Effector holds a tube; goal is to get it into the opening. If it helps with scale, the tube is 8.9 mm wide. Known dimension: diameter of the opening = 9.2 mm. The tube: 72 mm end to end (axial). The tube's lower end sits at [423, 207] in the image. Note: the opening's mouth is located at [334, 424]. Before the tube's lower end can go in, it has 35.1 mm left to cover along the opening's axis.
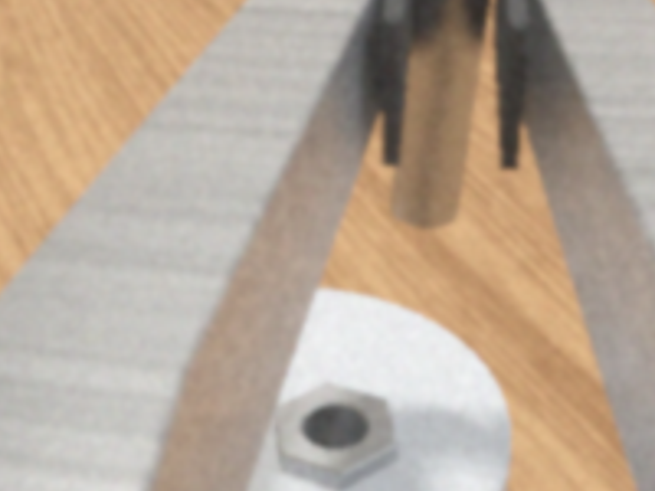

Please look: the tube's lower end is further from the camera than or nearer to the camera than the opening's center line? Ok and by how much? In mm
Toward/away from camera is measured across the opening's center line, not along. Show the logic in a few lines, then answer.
Tip at [423, 207], opening at [334, 424]
Gap along the axis ≈ 35.1 mm
Pushed straight in, it lands at [419, 400]
Its miss has a component of 24.0 px further from the camera
Scale that way ≈ 4.88 px/mm
Offset = 24.0 / 4.88 = 4.9 mm
So: further, 4.9 mm
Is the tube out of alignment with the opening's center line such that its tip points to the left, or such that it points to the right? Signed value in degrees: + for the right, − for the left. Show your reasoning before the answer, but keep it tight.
Tip at [423, 207]
20 mm back along its center line: [442, 73]
If it were straight, that would be at [427, 72]
The difference has a component of 14.8 px to the right
At about 8.38 px/mm, that's 14.8 / 8.38 = 1.8 mm
Its back end leans asin(1.8 / 20) = 5° that way, so its tip points to the left
So: -5
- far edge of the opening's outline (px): [335, 402]
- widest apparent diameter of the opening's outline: 65 px
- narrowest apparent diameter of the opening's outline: 46 px
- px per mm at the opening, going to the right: 7.1
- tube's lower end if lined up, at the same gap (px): [326, 230]
